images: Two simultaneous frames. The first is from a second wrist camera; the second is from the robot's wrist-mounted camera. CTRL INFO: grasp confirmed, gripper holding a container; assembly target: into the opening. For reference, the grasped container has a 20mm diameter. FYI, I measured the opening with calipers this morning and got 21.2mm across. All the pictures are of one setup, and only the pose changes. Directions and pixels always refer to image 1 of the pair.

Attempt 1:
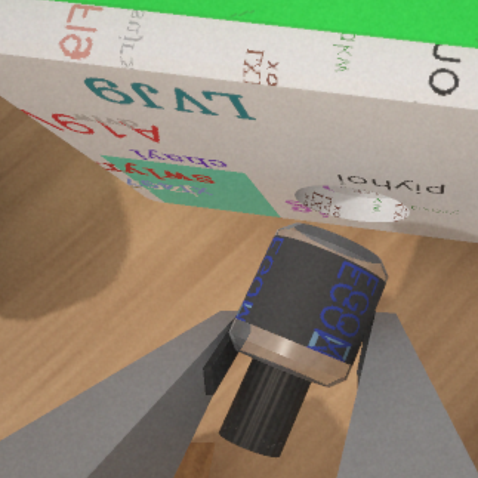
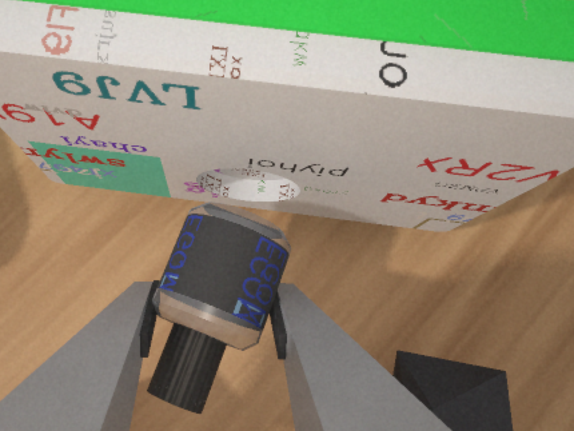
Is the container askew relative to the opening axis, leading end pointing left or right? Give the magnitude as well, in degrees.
Right, 14°
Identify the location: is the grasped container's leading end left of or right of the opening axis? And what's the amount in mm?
Left, 1 mm
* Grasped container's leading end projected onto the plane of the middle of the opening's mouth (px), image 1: (346, 193)

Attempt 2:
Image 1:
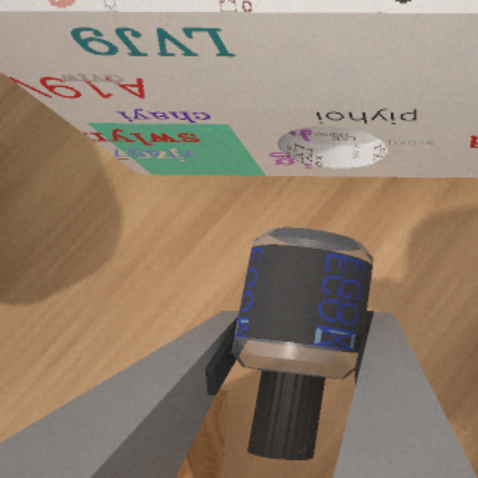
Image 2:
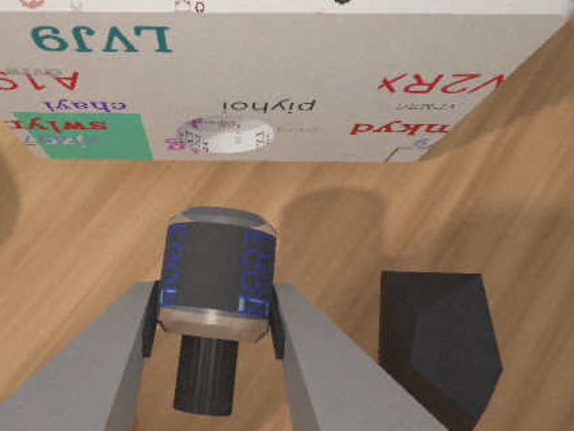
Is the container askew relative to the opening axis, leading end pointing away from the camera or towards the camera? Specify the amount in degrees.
Towards, 2°
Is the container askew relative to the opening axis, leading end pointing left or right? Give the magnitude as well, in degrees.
Right, 6°
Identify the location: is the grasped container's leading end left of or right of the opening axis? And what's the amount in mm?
Left, 2 mm
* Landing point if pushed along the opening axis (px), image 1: (322, 127)

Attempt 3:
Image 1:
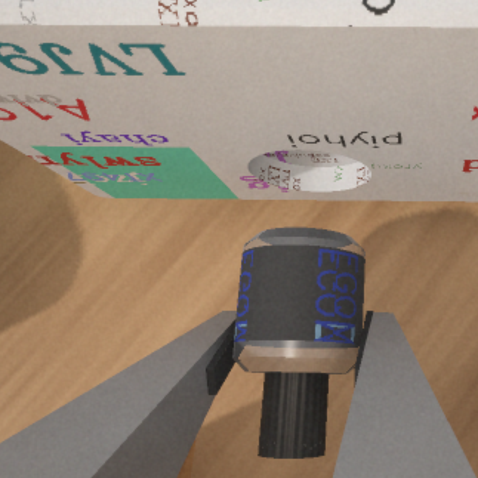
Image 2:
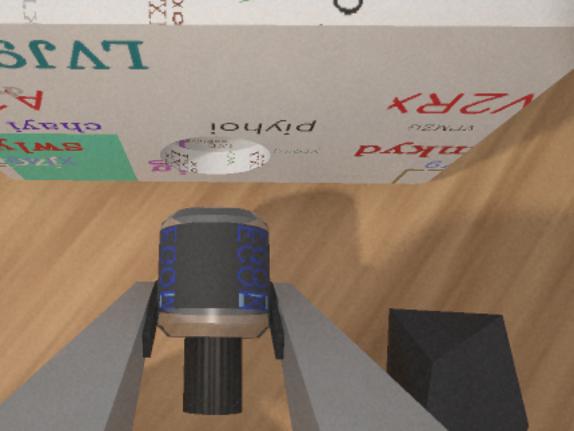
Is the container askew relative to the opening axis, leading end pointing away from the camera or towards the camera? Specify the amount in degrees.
0°
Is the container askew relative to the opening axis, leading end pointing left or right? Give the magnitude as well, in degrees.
0°
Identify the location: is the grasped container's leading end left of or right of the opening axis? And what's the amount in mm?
0 mm
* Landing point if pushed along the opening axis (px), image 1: (310, 172)
